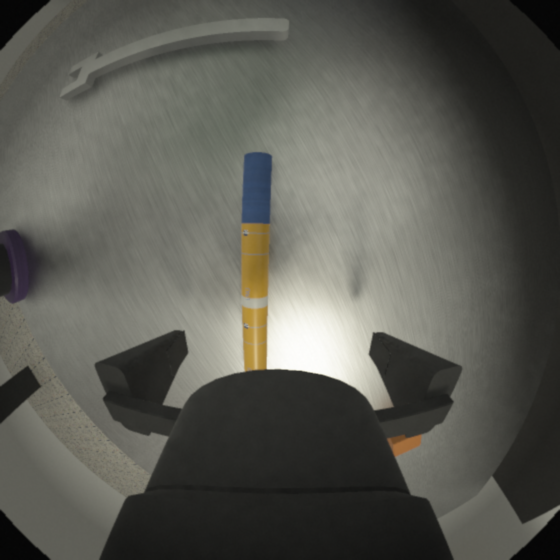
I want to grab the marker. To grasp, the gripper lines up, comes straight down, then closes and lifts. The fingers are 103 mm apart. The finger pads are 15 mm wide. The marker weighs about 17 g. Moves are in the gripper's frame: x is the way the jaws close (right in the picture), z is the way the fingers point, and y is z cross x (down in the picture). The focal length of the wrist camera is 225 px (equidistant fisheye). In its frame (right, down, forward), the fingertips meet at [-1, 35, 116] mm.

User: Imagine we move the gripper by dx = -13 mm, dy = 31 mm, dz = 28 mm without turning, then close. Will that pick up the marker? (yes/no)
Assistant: yes

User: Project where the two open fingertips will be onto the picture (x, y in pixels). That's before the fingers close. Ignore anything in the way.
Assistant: [191, 358] and [332, 362]
